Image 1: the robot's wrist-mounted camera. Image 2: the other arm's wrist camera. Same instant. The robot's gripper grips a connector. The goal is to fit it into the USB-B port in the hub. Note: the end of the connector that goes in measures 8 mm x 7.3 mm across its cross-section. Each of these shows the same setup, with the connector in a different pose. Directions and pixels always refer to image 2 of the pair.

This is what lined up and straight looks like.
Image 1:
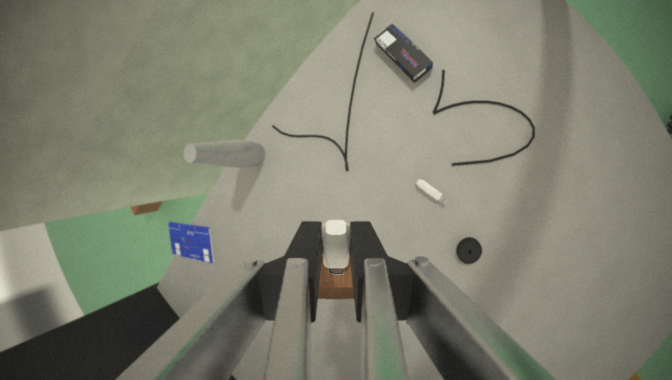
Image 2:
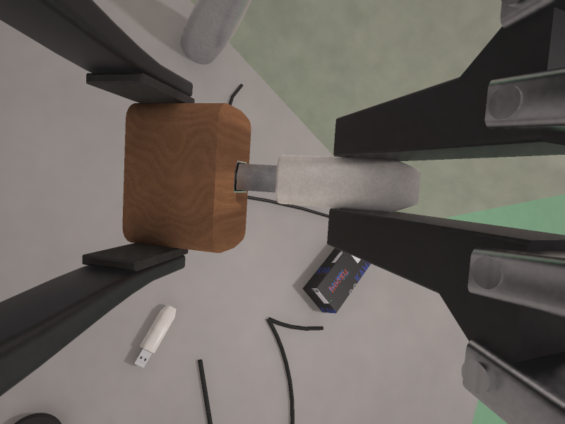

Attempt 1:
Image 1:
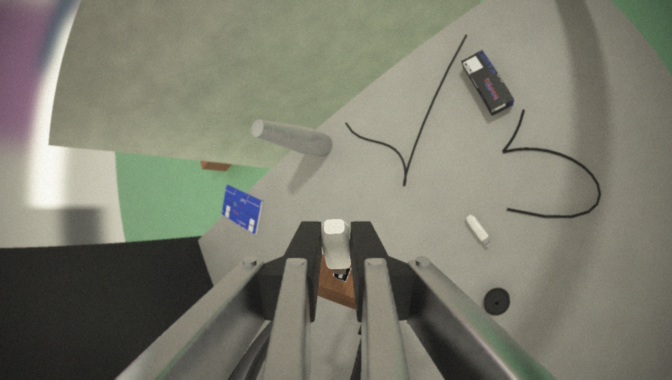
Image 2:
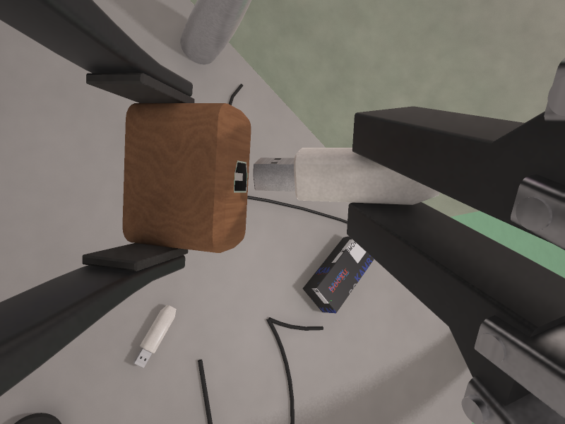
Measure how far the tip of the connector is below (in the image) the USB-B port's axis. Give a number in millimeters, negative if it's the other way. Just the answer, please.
-1
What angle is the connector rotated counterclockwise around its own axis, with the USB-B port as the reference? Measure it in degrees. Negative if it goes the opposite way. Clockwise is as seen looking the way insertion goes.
21.8
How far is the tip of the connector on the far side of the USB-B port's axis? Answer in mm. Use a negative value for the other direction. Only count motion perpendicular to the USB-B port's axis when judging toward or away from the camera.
1
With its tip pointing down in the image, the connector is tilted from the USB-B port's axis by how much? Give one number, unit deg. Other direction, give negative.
1.9
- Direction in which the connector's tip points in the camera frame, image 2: [-0.96, -0.05, 0.28]

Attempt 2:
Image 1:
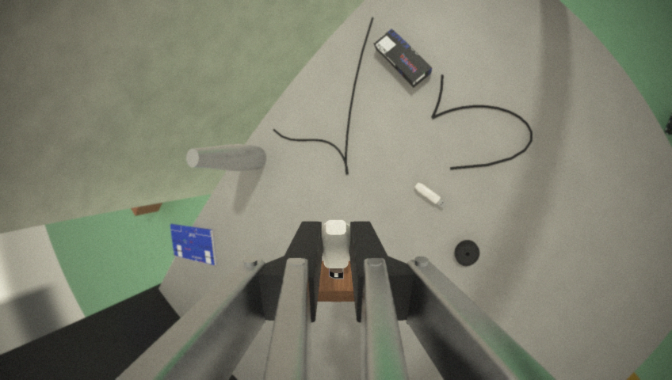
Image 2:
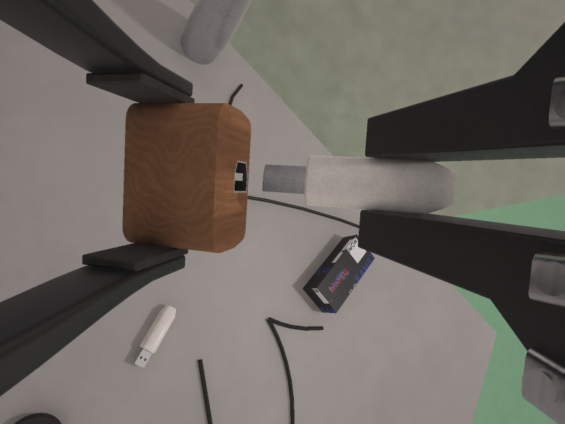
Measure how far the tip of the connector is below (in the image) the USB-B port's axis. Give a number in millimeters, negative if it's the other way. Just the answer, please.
0
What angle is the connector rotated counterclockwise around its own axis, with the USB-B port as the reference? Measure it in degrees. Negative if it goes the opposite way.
0.0
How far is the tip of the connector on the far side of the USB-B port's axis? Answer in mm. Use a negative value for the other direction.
0
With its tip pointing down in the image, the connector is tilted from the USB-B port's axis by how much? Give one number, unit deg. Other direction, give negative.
0.1
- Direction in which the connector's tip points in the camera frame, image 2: [-0.96, -0.08, 0.27]

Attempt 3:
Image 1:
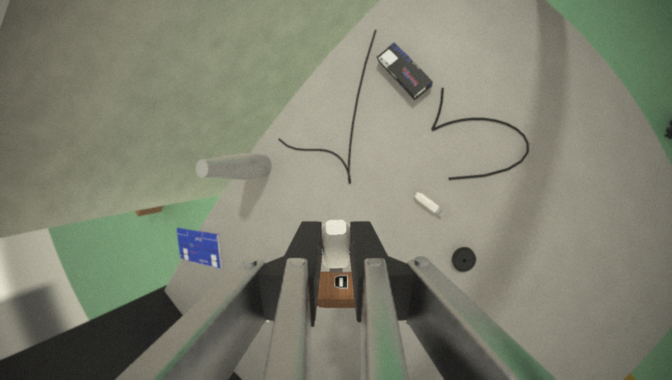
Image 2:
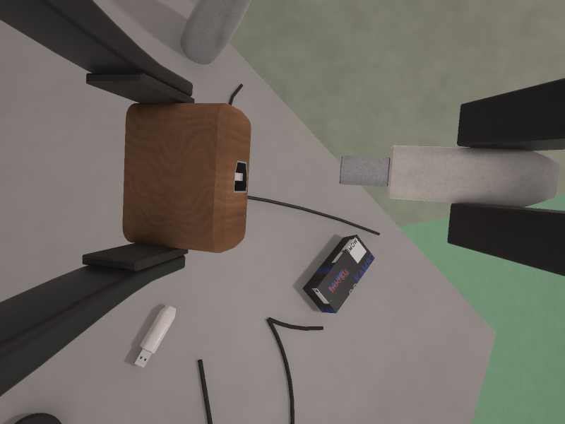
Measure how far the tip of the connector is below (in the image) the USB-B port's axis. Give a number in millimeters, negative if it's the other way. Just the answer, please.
-4
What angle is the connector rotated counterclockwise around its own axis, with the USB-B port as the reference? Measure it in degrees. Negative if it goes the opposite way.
2.9
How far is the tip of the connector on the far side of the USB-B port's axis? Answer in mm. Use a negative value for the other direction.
0
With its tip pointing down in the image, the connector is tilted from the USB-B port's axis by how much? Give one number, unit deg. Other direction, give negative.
0.0
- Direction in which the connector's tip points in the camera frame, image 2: [-0.96, -0.08, 0.27]

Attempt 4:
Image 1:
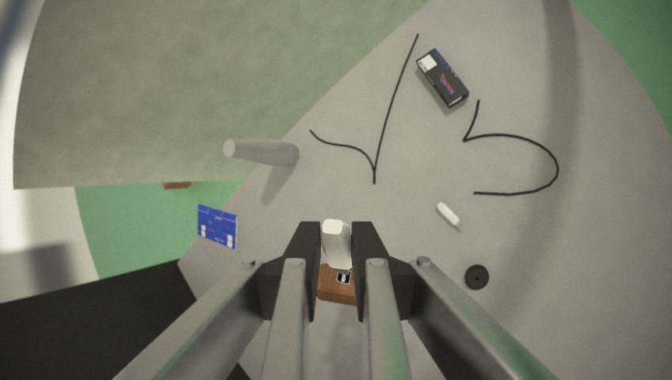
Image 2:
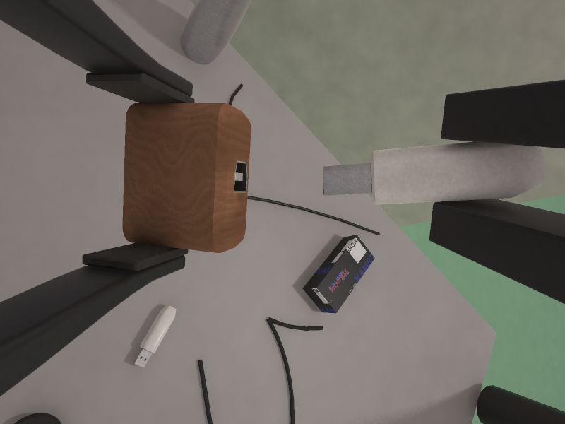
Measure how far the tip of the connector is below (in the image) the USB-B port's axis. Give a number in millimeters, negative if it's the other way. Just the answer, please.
0
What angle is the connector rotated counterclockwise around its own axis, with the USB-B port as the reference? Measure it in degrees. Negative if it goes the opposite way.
-0.4
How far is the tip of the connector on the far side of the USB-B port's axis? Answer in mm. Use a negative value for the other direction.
-3
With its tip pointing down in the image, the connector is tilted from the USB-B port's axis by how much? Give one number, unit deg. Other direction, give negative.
7.2
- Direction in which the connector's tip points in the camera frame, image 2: [-0.96, 0.04, 0.28]

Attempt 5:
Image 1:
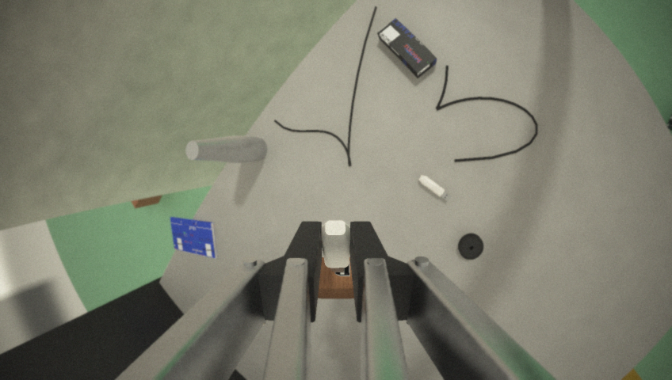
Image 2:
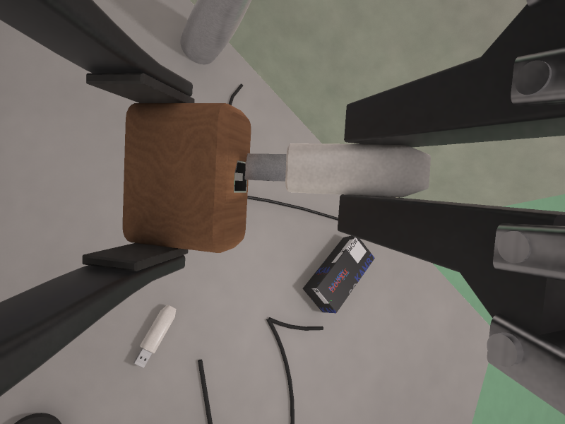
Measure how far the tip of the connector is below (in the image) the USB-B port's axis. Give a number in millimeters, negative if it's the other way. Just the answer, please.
-3
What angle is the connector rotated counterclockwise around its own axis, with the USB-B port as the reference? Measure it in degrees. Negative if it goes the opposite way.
0.0
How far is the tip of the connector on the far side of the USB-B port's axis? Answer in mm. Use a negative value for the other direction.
1
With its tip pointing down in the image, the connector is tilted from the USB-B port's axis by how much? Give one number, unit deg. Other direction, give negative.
1.2
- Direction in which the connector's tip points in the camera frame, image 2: [-0.96, -0.06, 0.26]
